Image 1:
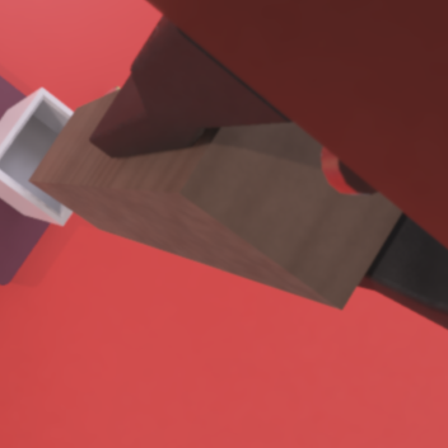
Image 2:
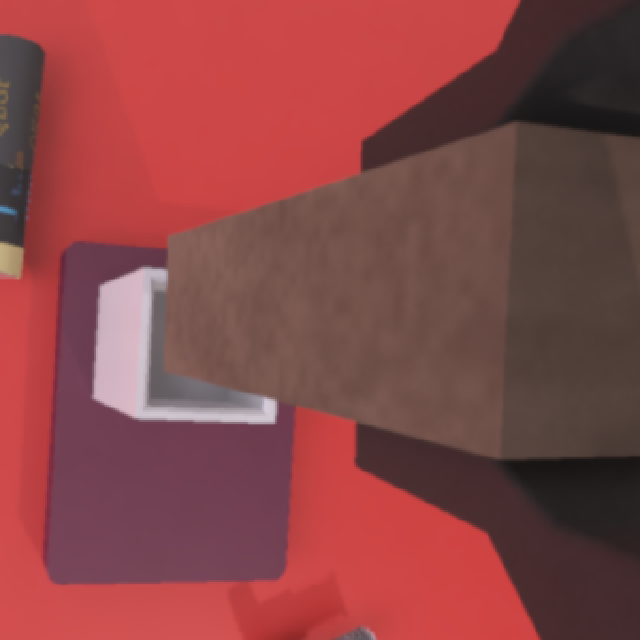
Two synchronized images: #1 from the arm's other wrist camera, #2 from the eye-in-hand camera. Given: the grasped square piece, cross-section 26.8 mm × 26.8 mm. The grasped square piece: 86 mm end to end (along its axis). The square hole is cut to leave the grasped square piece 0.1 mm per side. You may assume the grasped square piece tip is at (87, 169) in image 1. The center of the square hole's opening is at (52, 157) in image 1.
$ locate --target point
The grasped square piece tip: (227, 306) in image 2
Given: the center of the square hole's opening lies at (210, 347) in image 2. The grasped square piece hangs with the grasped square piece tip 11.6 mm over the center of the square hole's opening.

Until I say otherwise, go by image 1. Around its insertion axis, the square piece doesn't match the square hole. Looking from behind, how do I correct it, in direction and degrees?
Clockwise by 2°
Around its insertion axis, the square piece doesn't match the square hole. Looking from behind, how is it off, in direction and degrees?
Counter-clockwise by 2°
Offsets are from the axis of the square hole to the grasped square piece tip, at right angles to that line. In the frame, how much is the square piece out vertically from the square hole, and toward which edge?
5 mm, toward the bottom edge
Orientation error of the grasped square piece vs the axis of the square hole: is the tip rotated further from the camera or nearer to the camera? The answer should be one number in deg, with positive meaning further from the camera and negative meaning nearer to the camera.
3
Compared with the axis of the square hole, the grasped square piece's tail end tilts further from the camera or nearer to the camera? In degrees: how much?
3 degrees nearer
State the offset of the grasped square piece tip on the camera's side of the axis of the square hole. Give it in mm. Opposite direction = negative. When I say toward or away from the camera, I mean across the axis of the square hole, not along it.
-7
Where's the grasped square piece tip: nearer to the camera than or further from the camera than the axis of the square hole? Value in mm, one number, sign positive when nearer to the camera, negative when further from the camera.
-7
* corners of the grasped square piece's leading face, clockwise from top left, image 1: (76, 107), (145, 157), (98, 229), (27, 181)
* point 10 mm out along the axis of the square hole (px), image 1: (62, 155)
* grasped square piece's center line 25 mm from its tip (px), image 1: (120, 168)
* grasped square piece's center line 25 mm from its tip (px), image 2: (287, 305)
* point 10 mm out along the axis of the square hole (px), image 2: (227, 347)
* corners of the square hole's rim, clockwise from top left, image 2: (155, 281), (271, 290), (264, 410), (148, 406)
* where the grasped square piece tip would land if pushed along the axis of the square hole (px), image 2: (208, 308)
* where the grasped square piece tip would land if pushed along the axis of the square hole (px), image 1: (74, 169)
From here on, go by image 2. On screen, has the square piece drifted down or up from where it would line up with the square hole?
Up
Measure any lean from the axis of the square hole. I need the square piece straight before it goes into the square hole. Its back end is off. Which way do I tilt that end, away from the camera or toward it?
Toward the camera.
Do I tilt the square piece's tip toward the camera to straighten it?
No.
